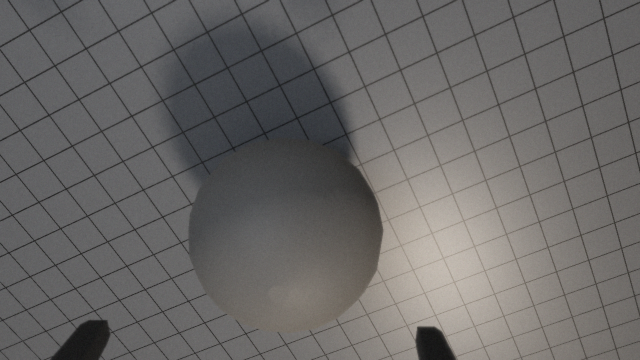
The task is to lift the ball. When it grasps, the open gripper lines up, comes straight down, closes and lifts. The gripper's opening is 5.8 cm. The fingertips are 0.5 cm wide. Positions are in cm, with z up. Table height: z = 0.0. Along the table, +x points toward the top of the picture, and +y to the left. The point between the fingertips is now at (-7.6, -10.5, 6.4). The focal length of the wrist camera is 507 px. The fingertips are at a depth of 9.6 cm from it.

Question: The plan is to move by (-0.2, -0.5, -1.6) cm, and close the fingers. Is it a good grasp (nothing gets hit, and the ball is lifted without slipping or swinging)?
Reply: No
